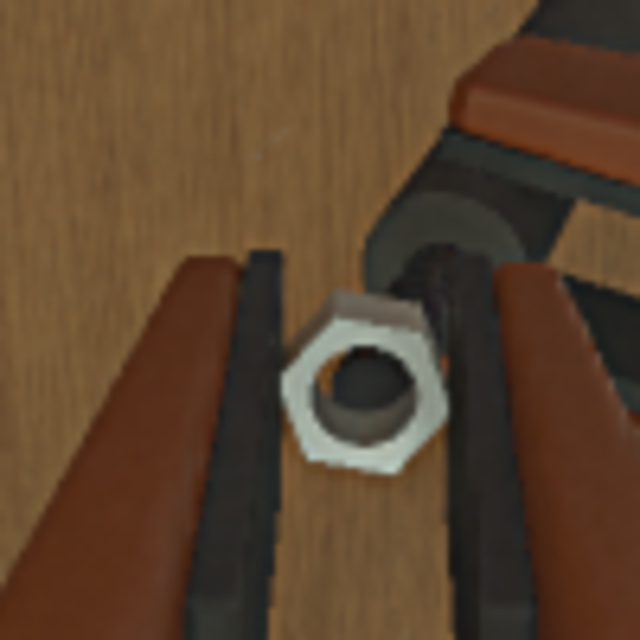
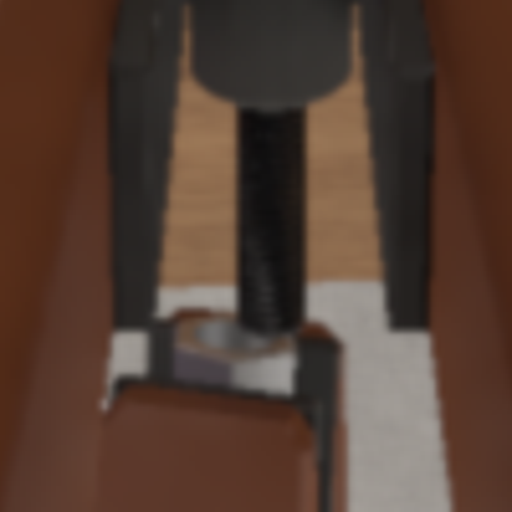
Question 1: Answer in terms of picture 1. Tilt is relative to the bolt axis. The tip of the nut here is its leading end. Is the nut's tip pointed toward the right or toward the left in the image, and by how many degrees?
Toward the left, 14°
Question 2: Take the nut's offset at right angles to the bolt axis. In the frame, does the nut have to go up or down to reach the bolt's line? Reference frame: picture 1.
It has to go down in the frame.
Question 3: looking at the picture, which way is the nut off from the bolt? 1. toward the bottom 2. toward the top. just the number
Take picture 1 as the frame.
2
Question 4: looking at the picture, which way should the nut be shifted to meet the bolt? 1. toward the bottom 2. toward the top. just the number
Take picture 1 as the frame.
1
